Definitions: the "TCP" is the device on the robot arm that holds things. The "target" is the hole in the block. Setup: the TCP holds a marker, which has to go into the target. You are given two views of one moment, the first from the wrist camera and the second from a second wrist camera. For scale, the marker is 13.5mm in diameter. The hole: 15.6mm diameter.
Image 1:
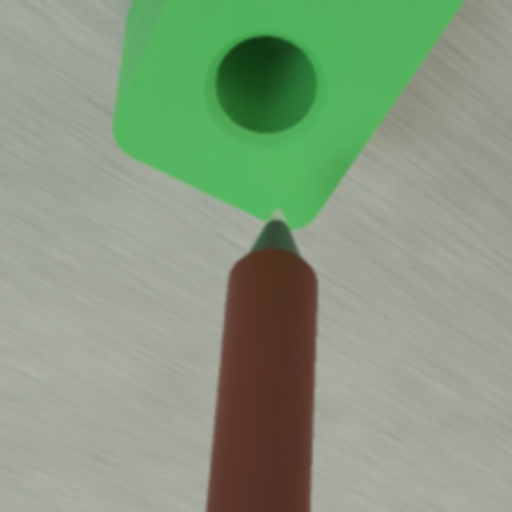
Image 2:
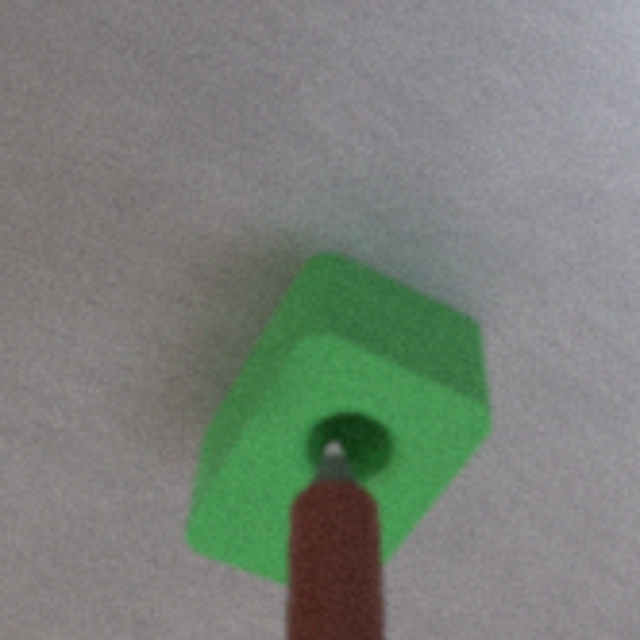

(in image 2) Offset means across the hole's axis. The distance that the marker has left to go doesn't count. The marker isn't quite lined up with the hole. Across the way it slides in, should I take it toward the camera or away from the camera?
away

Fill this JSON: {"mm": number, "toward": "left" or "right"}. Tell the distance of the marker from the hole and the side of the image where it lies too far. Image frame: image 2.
{"mm": 2, "toward": "left"}

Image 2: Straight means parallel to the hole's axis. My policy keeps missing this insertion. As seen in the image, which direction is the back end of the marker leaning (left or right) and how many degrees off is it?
Right, 2 degrees

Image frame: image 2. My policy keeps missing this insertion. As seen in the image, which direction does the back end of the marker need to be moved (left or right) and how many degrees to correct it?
Left, 2 degrees
